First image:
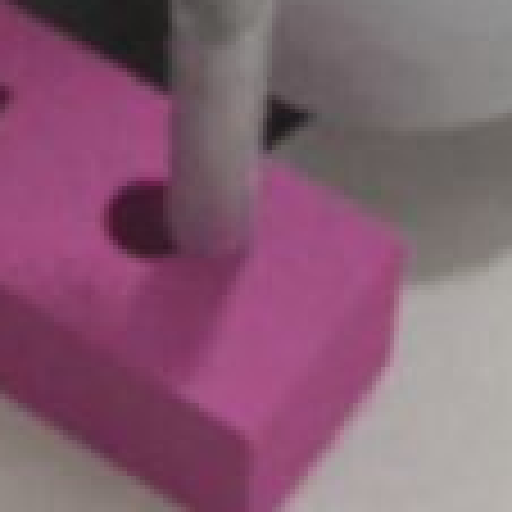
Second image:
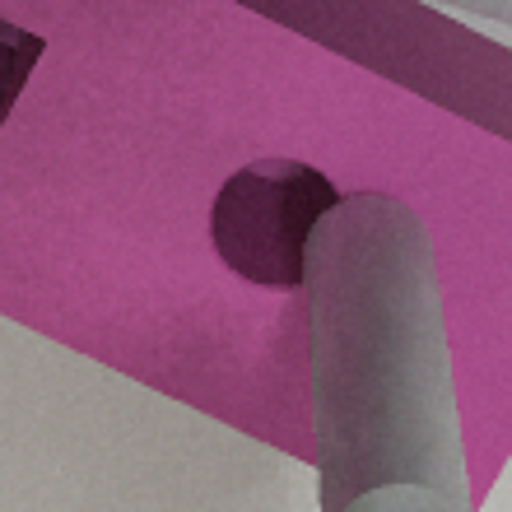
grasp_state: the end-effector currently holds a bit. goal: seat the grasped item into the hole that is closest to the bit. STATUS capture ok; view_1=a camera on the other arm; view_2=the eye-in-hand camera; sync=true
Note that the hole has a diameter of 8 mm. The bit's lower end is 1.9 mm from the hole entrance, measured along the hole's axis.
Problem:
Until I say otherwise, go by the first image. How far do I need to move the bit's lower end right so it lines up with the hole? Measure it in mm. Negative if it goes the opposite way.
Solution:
-5.2
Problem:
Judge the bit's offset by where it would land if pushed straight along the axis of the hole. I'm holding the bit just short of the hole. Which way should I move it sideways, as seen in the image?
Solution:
Left.
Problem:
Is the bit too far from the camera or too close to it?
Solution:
Too close to the camera, by 1.6 mm.
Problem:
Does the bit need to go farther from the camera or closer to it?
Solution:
Farther from the camera, by 1.6 mm.
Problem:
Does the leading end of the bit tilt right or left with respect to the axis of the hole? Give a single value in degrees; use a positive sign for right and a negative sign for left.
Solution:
-1
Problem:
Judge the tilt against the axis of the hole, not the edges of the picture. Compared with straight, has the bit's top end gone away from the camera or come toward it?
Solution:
Toward
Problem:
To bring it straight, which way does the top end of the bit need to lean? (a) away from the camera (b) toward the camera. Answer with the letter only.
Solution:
a
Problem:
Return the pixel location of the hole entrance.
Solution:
(150, 218)
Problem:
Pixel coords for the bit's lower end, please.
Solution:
(209, 221)
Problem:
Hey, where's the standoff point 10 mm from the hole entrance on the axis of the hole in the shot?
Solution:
(148, 156)
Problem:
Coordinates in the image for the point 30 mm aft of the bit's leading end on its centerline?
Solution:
(220, 50)
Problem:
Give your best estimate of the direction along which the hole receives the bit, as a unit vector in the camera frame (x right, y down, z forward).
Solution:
[0.02, 0.39, 0.92]
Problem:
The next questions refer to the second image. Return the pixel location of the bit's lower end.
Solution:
(368, 250)
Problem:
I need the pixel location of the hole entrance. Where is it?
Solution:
(278, 225)
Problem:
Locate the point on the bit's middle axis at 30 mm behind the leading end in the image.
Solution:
(393, 486)
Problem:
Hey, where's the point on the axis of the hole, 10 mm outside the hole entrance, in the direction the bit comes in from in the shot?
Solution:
(275, 281)
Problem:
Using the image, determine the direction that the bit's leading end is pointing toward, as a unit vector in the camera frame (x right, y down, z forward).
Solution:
[-0.10, -0.34, 0.93]
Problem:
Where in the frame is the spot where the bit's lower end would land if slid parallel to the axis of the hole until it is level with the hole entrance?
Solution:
(368, 239)
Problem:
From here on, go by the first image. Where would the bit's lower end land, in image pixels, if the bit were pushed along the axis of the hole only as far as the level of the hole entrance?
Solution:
(209, 233)
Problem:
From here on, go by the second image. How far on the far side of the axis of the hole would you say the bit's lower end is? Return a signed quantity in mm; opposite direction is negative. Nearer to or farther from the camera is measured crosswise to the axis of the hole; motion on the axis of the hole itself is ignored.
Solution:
0.9
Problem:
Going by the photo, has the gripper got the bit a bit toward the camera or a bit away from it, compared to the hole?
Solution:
A bit away from the camera, 0.9 mm.
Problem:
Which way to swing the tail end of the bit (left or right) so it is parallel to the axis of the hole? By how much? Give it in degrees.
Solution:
Left, 2°
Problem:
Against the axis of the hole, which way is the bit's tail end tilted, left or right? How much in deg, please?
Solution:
Right, 2°
